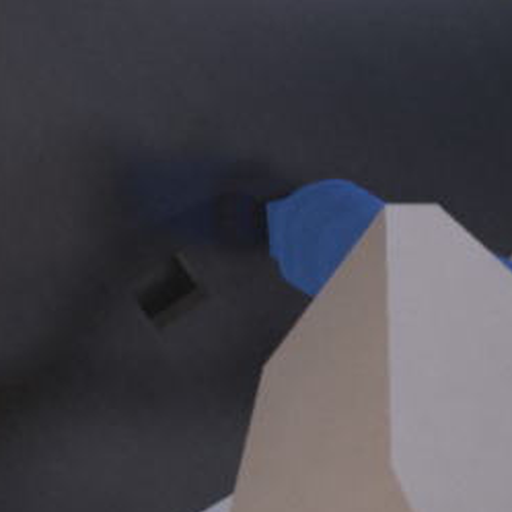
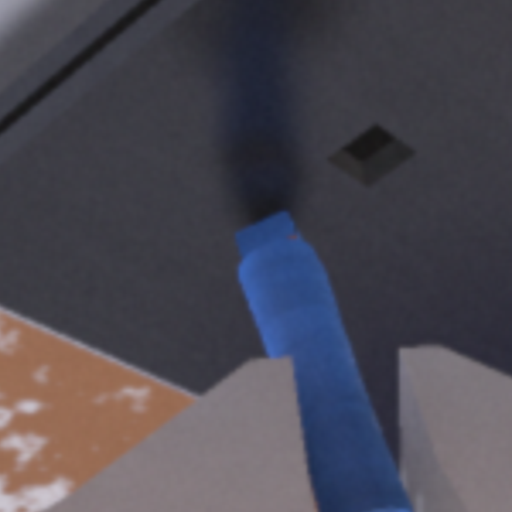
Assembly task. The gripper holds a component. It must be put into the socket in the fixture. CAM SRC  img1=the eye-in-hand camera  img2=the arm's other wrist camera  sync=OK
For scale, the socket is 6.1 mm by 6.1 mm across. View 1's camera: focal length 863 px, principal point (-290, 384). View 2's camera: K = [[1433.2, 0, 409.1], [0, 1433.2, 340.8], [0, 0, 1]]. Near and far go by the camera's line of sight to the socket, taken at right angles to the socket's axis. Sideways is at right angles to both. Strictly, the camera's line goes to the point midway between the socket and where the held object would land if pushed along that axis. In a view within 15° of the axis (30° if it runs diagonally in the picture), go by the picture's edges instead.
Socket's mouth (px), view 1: (169, 292)
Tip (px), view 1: (298, 221)
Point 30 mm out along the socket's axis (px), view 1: (345, 406)
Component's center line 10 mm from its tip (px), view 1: (347, 250)
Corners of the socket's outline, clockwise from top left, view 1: (126, 288), (180, 250), (212, 295), (158, 331)
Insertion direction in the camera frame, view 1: [0.07, -0.37, 0.93]
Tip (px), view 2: (270, 238)
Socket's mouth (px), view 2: (371, 156)
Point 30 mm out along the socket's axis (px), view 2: (439, 428)
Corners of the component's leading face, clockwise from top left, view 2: (233, 232), (286, 209), (305, 243), (254, 265)
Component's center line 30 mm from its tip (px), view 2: (360, 493)
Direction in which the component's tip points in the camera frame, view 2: [-0.30, -0.75, 0.59]
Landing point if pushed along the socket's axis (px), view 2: (267, 224)
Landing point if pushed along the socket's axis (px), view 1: (288, 218)

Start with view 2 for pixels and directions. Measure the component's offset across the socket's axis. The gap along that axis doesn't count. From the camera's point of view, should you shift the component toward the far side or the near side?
The near side

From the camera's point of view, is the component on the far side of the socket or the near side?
The far side

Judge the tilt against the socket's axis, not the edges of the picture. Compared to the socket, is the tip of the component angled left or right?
Left.

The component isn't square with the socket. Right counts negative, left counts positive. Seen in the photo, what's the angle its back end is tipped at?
-6.7°

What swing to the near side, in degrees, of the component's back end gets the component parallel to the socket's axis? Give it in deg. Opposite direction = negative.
-2.7

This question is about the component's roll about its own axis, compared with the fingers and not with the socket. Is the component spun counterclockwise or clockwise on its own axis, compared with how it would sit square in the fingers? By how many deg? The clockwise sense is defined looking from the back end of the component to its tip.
Counterclockwise, 18.6°

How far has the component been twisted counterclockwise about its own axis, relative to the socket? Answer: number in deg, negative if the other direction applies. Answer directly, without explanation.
-23.1

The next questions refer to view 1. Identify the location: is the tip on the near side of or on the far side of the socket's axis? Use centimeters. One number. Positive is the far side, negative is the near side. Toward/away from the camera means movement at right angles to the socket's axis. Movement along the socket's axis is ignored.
0.60

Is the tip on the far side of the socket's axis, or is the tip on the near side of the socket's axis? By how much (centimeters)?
Far side, 0.60 cm
